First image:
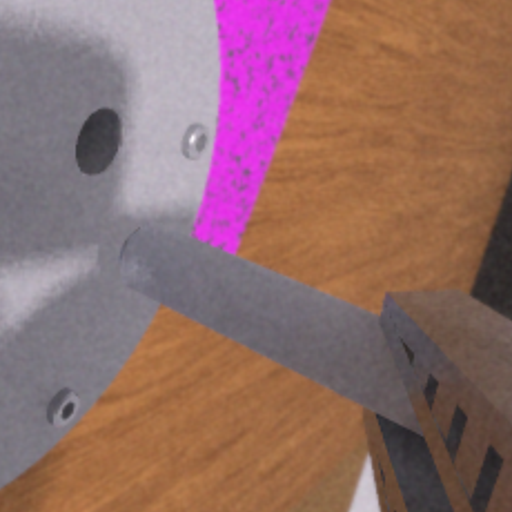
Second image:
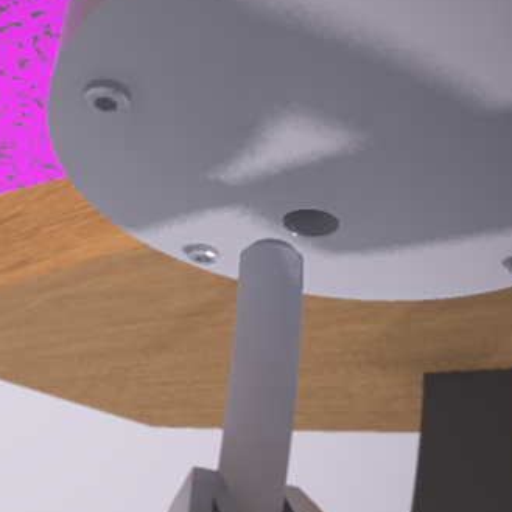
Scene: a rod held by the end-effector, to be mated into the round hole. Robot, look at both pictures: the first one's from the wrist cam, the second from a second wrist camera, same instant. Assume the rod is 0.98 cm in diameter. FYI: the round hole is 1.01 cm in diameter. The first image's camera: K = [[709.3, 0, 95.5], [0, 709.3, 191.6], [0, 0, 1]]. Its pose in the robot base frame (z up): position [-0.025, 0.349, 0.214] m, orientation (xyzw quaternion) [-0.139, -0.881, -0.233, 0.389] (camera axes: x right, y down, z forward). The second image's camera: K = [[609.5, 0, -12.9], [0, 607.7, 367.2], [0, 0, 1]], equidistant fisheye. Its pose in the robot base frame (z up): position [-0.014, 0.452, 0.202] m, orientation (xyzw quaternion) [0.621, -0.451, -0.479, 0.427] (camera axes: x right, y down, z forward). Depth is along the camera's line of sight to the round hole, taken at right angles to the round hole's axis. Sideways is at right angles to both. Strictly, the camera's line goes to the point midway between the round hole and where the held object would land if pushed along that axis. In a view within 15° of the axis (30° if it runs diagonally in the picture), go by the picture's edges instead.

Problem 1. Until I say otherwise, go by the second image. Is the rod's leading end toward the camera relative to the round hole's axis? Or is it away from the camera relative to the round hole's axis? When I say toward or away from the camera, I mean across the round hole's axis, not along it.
Toward

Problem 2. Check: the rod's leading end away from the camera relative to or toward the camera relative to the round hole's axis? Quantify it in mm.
Toward, 11 mm
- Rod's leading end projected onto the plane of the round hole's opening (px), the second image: (274, 188)
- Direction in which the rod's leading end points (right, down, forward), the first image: [-0.73, -0.30, 0.61]
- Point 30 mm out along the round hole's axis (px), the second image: (299, 396)
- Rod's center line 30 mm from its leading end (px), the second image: (255, 447)

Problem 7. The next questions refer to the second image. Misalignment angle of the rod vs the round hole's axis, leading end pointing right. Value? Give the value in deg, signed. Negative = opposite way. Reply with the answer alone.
-1
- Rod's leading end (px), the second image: (272, 247)
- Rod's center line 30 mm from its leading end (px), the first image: (335, 343)
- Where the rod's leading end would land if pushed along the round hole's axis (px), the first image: (79, 226)
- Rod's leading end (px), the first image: (134, 250)
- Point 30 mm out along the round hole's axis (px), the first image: (288, 207)
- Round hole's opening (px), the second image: (310, 224)
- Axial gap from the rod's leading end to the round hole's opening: 10 mm

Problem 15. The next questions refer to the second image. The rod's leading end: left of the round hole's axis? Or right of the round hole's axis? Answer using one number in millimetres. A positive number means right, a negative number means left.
-6
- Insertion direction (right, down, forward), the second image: [0.21, -0.96, 0.18]
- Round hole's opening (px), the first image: (100, 142)
